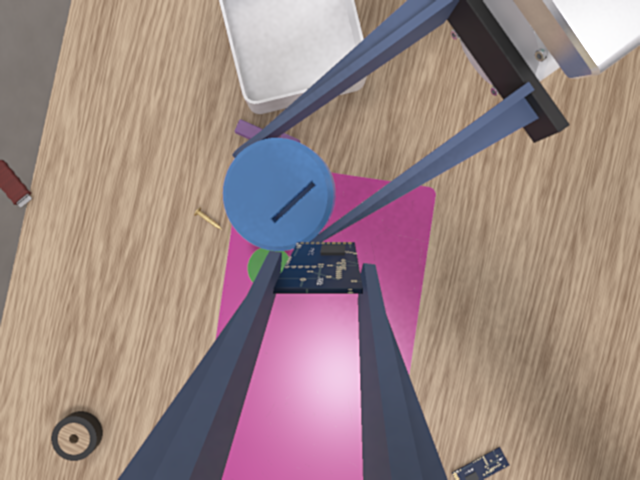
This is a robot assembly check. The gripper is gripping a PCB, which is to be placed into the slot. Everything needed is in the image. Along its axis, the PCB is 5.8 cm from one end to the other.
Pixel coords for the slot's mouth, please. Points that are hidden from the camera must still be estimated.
(293, 202)

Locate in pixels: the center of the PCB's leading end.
(326, 244)

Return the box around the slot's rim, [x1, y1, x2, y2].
[270, 181, 315, 223]

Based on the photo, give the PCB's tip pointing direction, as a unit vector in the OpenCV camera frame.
[0.05, -0.19, 0.98]

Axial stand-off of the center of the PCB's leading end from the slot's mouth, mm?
Hard to tell from nearly end-on: about 2 to 20 mm. A side view would help.

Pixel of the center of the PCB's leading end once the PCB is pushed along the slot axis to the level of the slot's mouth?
(328, 240)

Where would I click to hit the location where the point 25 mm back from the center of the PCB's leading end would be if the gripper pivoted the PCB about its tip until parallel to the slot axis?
(318, 255)

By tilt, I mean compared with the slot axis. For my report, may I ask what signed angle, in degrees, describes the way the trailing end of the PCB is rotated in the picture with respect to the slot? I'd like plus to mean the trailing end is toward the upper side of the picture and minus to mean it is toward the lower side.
-3°

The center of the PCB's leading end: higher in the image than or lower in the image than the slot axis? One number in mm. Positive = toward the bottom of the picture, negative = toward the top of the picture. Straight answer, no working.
15.4

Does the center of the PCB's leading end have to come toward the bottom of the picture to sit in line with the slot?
no

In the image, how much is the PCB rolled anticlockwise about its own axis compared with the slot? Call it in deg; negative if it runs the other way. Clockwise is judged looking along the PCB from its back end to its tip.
-42

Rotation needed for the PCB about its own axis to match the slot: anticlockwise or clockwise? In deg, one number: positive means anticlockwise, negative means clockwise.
42

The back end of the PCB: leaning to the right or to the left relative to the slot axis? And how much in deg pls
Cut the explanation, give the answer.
3 degrees right

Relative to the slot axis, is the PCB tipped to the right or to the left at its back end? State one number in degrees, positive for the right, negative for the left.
3

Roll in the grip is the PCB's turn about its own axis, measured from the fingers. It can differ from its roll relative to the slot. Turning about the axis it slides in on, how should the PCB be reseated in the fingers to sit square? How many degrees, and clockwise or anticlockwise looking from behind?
8 degrees clockwise

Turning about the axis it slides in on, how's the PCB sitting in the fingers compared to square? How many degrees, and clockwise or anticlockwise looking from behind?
8 degrees anticlockwise
